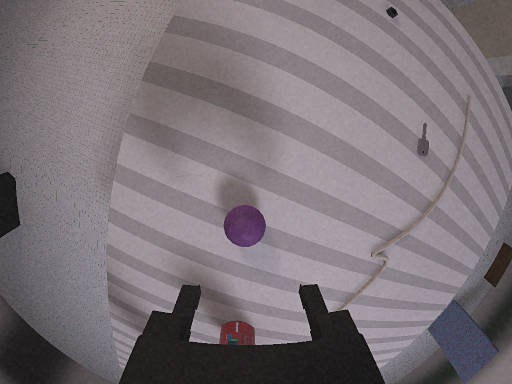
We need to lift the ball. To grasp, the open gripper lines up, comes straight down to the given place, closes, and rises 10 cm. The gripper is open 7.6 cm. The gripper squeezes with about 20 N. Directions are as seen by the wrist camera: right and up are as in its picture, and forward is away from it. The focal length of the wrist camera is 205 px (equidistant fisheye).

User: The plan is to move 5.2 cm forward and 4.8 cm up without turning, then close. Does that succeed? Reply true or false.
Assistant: true

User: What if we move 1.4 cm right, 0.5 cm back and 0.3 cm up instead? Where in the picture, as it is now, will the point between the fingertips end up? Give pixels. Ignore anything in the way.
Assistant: (269, 289)

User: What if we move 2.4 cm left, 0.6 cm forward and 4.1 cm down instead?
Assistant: (223, 326)

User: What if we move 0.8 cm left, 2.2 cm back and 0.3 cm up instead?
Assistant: (236, 300)

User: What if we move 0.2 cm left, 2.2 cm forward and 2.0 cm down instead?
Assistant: (248, 297)
